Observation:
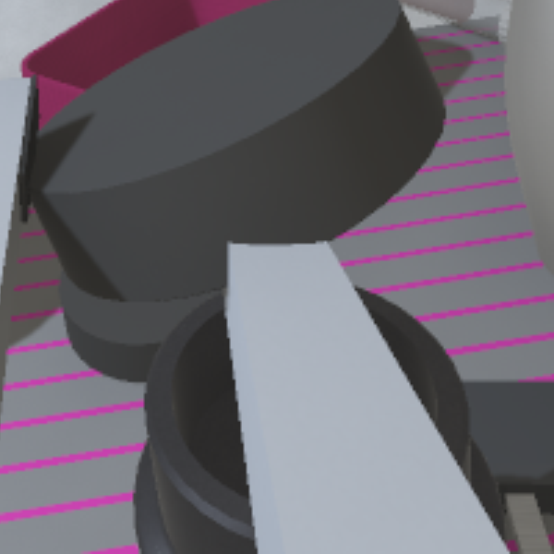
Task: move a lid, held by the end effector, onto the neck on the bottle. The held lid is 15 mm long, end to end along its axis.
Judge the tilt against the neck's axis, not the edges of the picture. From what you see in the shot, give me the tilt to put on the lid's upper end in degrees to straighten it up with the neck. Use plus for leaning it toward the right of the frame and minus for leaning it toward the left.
18°
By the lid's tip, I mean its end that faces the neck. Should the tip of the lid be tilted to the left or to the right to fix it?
The tip should be tilted to the left.
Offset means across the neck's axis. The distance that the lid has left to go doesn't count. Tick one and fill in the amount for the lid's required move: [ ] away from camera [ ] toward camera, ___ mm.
Away from camera, 6 mm
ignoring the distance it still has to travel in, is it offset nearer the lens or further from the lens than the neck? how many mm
nearer the lens, 6 mm
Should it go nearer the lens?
No
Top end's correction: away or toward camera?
toward
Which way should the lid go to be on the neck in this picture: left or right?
right
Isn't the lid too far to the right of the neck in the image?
No
